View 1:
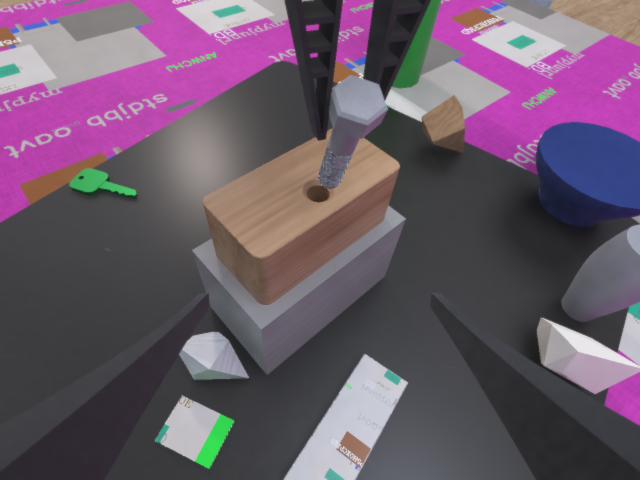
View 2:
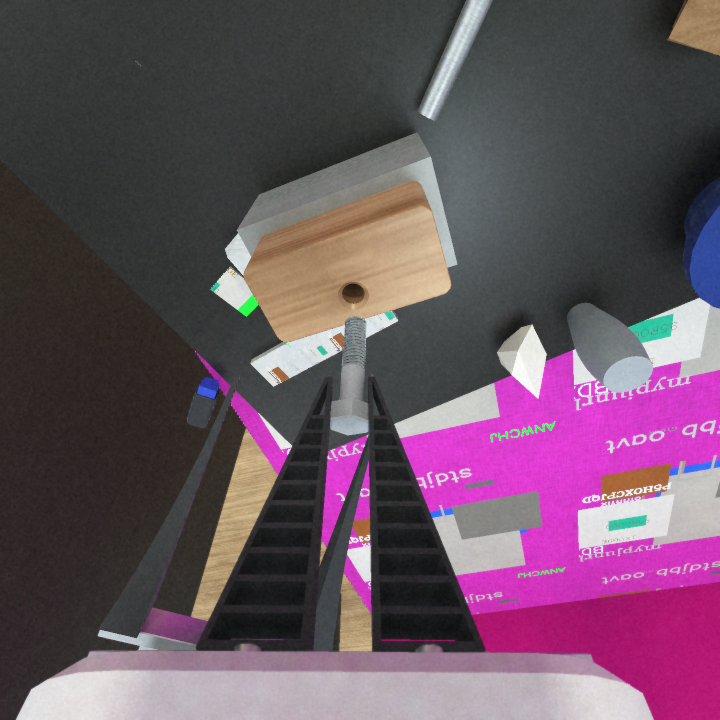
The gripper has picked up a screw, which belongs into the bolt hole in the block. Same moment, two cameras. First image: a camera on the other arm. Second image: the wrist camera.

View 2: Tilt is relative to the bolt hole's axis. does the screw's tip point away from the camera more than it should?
no

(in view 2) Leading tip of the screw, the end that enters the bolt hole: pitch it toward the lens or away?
Away

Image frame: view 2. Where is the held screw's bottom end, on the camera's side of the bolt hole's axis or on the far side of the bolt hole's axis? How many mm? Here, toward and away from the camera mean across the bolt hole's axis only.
6 mm to the far side

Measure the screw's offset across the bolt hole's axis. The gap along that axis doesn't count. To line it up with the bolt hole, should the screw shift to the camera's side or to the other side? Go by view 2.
the camera's side

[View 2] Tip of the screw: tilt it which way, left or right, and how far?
2° to the left

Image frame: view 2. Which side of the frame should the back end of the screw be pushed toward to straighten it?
Right
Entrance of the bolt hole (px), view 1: [318, 190]
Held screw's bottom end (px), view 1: [329, 178]
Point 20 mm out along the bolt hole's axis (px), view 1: [321, 156]
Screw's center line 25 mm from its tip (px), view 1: [341, 146]
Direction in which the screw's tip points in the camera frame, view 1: [-0.15, 0.32, 0.94]
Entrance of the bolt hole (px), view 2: [353, 295]
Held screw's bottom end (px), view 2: [355, 322]
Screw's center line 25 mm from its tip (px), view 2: [353, 369]
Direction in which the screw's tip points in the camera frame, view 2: [0.04, -0.83, 0.56]
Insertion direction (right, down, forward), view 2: [0.00, -0.60, 0.80]
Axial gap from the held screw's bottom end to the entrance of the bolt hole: 13 mm
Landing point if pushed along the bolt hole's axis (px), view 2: [356, 308]
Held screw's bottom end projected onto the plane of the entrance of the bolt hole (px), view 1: [326, 200]

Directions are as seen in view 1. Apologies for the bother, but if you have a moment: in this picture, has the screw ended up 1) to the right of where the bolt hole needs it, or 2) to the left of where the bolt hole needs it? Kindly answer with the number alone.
1

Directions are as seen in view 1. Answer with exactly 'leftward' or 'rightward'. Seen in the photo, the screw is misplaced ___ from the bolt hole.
rightward
